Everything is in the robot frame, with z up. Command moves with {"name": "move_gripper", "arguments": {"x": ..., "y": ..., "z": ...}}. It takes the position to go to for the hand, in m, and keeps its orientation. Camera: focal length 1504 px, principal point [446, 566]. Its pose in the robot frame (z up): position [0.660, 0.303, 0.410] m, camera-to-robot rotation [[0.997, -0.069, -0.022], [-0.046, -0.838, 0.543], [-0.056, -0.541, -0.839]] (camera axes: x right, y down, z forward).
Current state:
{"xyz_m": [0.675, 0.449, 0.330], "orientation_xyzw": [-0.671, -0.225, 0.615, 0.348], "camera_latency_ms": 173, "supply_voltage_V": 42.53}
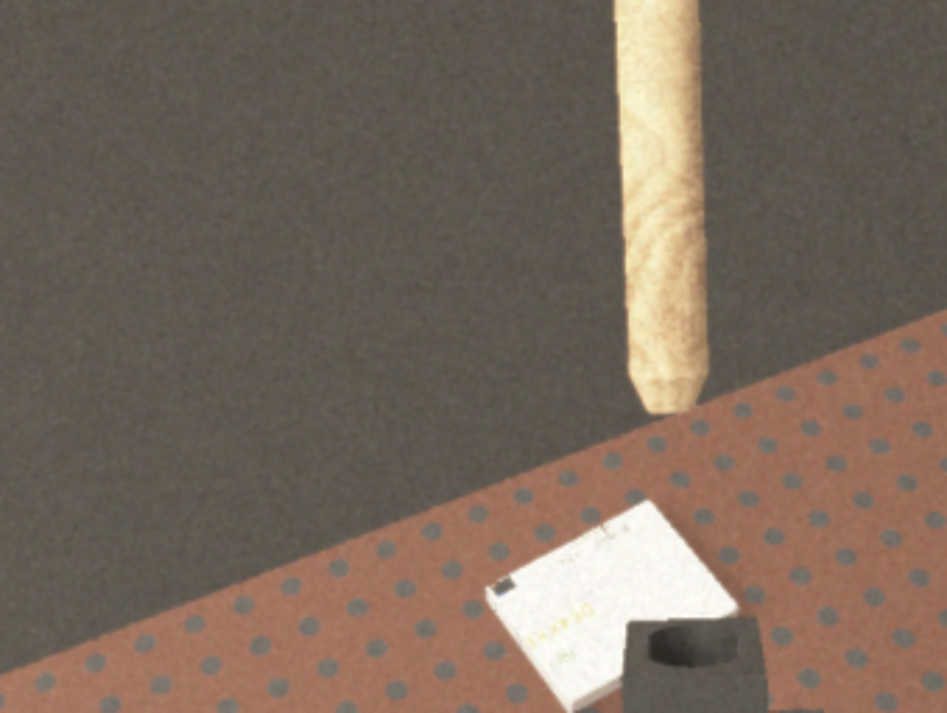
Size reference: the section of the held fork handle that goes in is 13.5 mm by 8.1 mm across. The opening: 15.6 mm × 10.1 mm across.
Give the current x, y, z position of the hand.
[0.675, 0.449, 0.330]
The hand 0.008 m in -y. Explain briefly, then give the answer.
Now at [0.675, 0.449, 0.330]
Move by [0.000, -0.008, 0.000]
x: 0.675 + 0.000 = 0.675
y: 0.449 - 0.008 = 0.441
z: 0.330 + 0.000 = 0.330
Answer: {"name": "move_gripper", "arguments": {"x": 0.675, "y": 0.441, "z": 0.330}}
